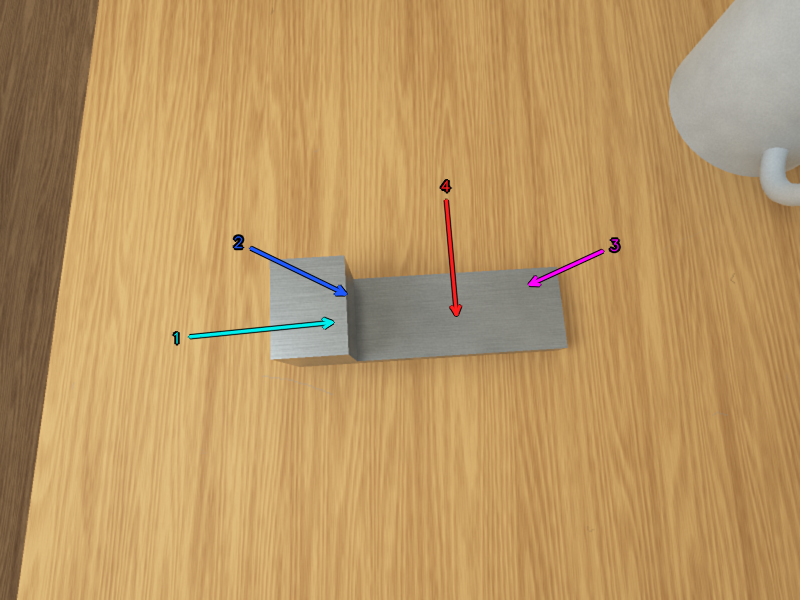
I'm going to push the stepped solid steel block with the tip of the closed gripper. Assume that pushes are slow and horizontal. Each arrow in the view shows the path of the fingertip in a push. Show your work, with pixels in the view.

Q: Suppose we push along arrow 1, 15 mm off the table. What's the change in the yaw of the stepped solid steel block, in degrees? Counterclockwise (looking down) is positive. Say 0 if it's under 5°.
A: Center of mass: [386, 316]
Path: [190, 336] to [331, 322]
The line of the push goes through the center of mass.
That leaves almost no lever to turn it.
Answer: 0
